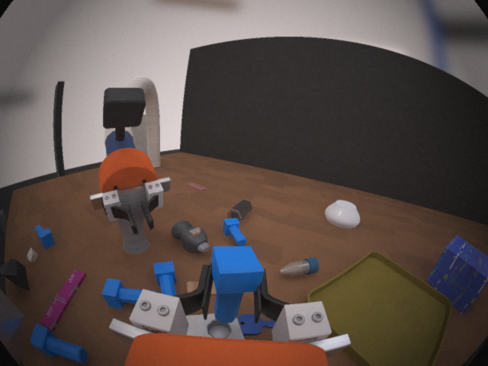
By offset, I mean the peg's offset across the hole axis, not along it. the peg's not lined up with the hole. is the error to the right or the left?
to the right
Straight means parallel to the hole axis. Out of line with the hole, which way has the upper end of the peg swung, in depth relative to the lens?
Away from the lens
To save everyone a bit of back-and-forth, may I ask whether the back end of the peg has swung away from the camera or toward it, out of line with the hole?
Away
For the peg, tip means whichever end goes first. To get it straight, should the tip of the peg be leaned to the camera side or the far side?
Lean it 5° to the far side.
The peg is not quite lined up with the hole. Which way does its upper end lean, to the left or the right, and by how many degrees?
To the right, 4°
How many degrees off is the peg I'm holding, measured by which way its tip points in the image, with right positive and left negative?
-4°
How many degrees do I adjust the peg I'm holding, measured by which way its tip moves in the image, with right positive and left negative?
4°
